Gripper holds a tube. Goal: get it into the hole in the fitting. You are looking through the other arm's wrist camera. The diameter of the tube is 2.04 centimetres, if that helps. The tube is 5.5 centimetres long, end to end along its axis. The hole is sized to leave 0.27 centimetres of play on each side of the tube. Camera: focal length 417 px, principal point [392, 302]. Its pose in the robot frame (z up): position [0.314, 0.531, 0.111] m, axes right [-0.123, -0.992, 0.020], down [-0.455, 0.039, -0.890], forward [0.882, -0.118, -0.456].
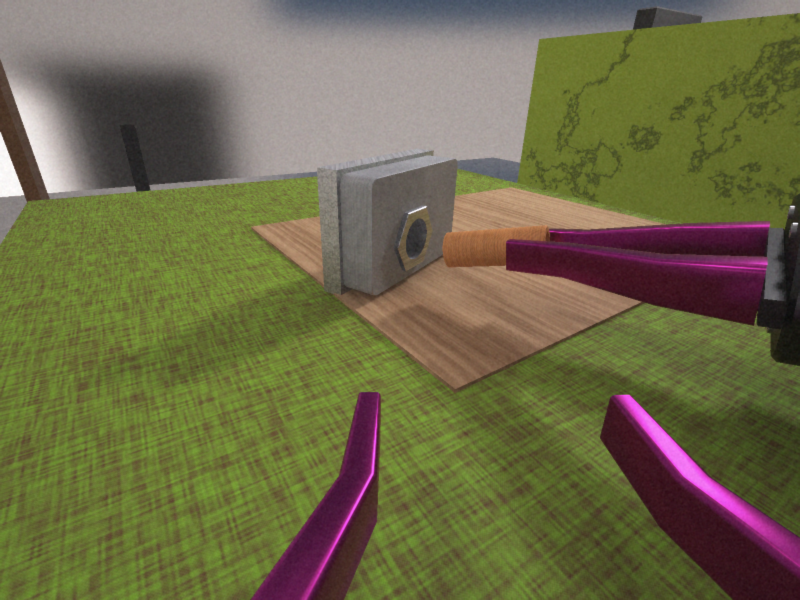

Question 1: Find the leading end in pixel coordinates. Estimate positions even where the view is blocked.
[449, 250]

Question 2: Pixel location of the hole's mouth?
[416, 238]

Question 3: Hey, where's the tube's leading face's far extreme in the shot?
[455, 251]

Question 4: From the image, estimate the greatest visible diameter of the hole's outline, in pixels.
42

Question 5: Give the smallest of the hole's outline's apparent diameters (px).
19

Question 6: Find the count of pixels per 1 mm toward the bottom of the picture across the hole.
1.6

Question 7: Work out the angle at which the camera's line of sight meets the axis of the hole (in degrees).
62

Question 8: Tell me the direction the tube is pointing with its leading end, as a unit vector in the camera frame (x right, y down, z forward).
[-0.87, -0.01, 0.49]

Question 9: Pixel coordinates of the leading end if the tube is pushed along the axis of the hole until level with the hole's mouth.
[411, 241]

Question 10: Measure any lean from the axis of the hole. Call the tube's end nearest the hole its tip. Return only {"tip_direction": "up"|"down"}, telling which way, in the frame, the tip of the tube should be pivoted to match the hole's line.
{"tip_direction": "up"}

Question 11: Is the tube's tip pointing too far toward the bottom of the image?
Yes

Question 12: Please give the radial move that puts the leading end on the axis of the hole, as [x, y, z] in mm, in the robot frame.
[4.4, -3.8, 0.0]

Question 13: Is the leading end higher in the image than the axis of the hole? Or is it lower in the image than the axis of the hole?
Lower

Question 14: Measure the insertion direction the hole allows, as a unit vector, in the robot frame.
[0.65, 0.76, 0.00]

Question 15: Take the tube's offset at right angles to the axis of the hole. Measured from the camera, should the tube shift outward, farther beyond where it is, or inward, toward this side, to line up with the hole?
Outward

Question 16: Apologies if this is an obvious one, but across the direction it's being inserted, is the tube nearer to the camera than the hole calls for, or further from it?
nearer
